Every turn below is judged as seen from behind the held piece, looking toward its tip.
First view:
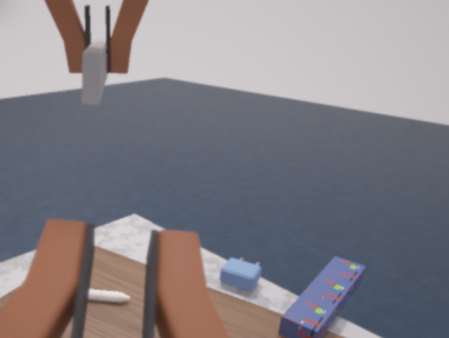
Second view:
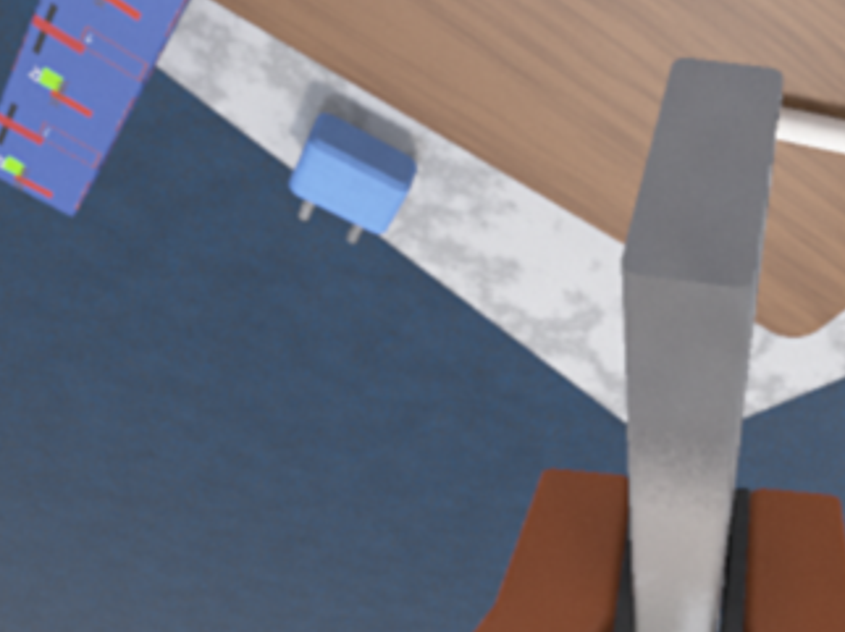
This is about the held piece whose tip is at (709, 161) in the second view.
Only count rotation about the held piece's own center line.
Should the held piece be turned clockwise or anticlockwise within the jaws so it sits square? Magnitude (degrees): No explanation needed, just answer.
4° clockwise
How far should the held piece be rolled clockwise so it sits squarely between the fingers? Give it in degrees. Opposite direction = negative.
4
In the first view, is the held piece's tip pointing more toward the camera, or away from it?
Toward
